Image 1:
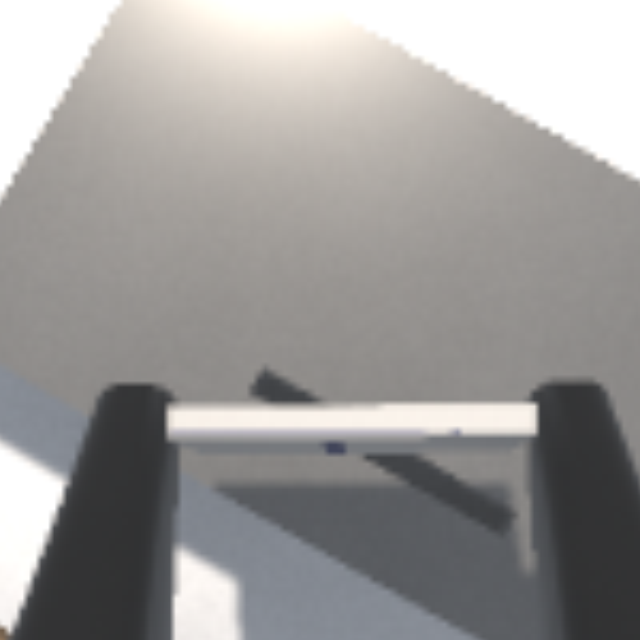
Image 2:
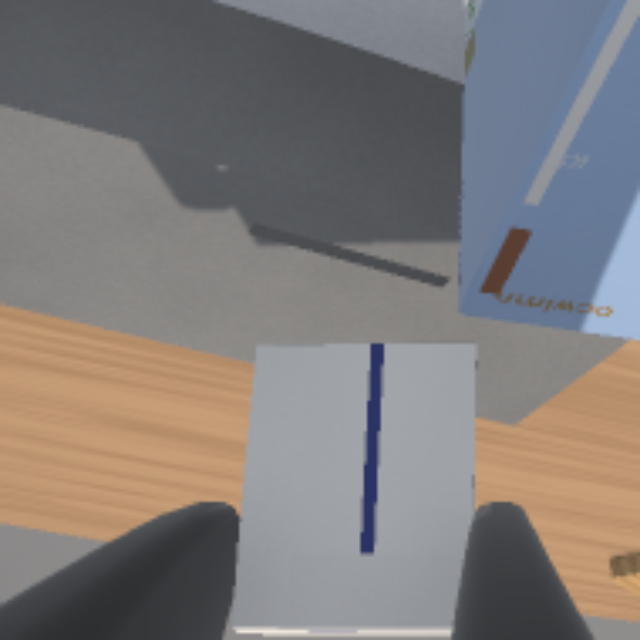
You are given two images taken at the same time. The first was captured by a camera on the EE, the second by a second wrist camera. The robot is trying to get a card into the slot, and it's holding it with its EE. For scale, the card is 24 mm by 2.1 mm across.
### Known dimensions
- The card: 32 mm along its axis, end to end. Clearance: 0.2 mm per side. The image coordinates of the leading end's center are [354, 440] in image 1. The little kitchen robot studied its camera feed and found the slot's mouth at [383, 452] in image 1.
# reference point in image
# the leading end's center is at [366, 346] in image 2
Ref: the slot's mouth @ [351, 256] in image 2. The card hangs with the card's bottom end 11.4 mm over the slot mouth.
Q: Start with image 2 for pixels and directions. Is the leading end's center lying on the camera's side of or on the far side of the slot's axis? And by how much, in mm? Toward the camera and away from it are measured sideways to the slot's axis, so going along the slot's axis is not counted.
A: 0.3 mm to the far side
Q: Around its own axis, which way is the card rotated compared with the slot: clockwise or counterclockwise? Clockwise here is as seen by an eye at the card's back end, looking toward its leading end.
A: counterclockwise
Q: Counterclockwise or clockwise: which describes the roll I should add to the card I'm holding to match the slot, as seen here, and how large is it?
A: Clockwise, 30°.
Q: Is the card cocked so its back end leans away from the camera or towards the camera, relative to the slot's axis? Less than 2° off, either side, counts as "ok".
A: ok
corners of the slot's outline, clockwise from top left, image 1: [263, 367], [518, 512], [504, 537], [249, 392]
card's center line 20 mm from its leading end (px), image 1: [353, 429]
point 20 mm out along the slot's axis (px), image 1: [385, 443]
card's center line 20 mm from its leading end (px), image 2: [356, 519]
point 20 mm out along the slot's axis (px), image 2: [339, 416]
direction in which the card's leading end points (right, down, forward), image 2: [-0.01, -0.92, 0.40]
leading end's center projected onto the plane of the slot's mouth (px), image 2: [372, 258]
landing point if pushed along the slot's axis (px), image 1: [355, 445]
